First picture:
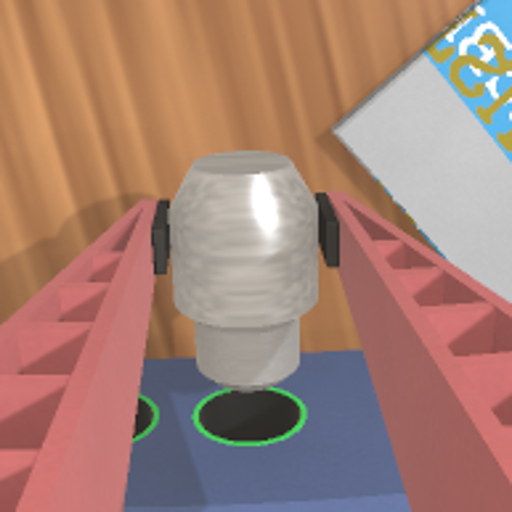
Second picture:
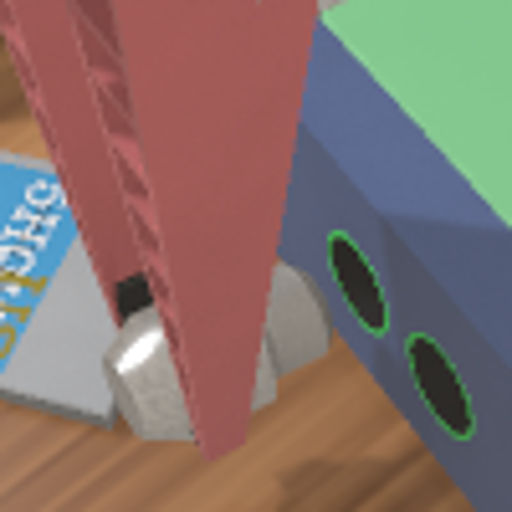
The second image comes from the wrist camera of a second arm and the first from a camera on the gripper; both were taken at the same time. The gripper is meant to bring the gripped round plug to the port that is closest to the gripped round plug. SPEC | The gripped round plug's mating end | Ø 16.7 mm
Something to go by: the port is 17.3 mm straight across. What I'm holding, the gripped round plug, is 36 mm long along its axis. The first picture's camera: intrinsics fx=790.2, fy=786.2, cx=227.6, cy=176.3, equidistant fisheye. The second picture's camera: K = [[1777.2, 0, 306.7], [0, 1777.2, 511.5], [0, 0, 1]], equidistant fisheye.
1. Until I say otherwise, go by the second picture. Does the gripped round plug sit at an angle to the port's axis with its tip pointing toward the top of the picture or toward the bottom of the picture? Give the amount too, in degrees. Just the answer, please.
0 deg
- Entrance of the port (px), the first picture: [249, 414]
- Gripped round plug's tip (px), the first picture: [248, 373]
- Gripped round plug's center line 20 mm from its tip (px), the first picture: [245, 260]
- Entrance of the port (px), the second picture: [357, 283]
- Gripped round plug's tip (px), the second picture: [315, 302]
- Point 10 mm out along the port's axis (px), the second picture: [305, 308]
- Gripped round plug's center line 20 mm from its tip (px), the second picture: [209, 355]
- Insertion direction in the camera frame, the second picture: [0.86, -0.45, 0.24]
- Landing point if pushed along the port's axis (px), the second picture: [357, 282]
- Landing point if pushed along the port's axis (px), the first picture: [250, 414]
